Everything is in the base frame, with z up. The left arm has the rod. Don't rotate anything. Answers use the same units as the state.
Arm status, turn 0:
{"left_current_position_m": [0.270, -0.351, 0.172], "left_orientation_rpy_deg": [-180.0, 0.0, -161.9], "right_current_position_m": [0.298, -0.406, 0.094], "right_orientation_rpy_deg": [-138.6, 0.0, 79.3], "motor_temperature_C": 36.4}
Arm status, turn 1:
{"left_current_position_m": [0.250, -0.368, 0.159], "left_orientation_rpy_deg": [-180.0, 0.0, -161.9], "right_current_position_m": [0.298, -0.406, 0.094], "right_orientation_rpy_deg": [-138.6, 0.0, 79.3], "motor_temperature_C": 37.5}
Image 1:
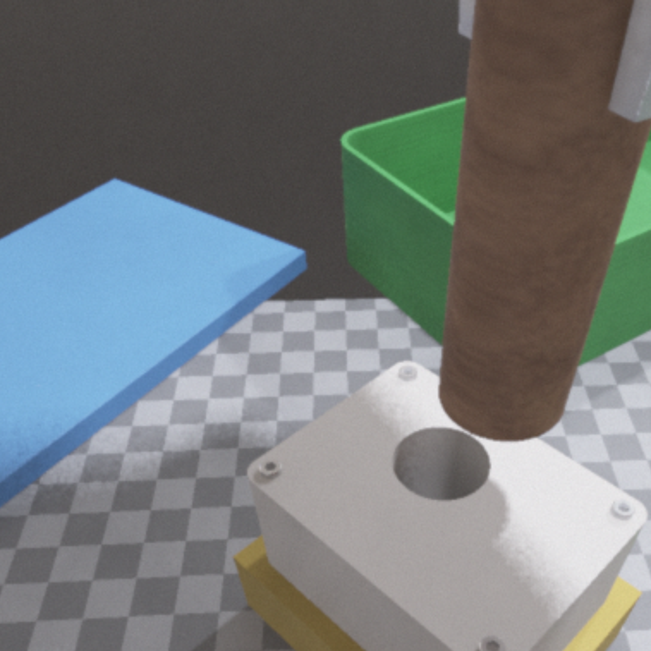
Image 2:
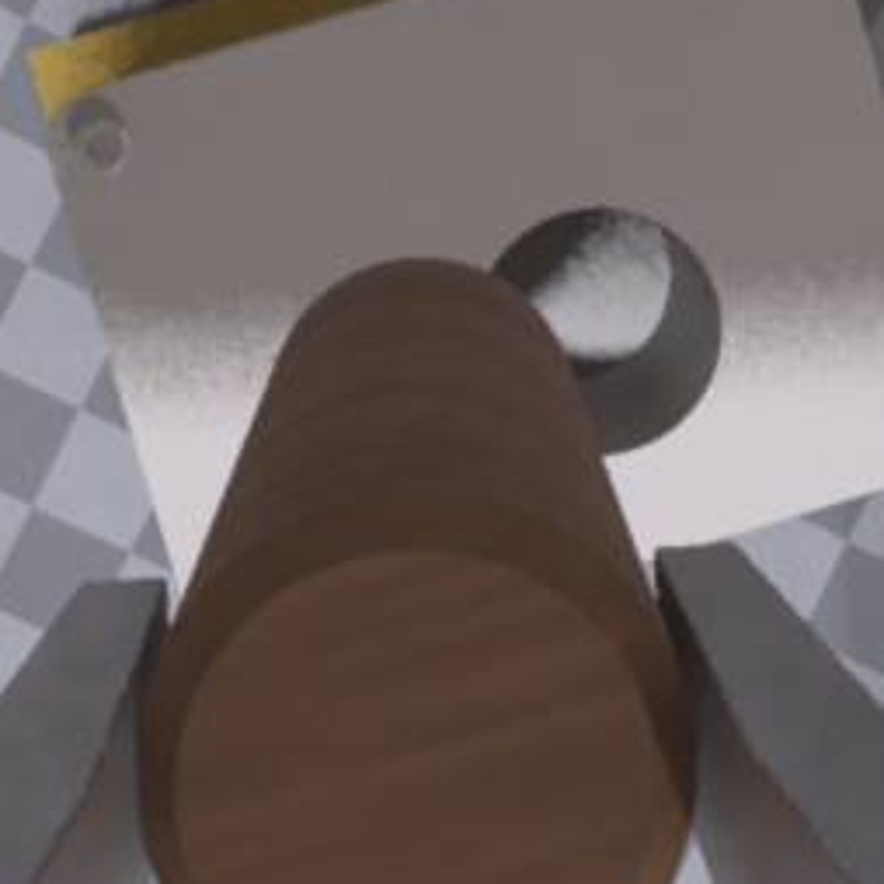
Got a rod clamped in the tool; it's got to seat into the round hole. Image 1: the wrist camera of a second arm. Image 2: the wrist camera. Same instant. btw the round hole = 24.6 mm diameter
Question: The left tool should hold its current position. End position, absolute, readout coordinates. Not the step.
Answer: [0.250, -0.368, 0.159]
